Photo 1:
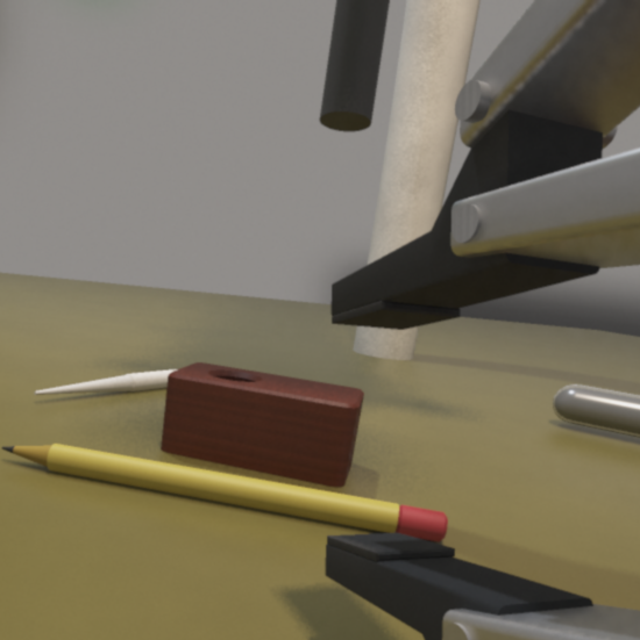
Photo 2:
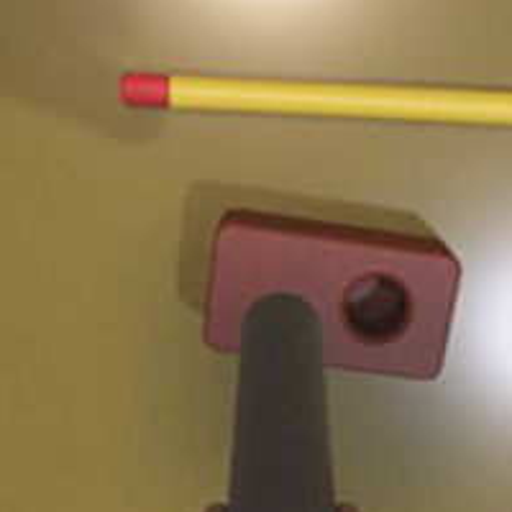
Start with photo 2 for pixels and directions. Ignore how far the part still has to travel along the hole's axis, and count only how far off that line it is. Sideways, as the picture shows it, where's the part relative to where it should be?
Too far left
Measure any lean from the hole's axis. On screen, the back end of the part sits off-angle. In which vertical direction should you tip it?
Up
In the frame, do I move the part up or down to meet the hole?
down
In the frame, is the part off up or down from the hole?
up
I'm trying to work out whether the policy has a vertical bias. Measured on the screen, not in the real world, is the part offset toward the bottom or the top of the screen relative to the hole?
Top
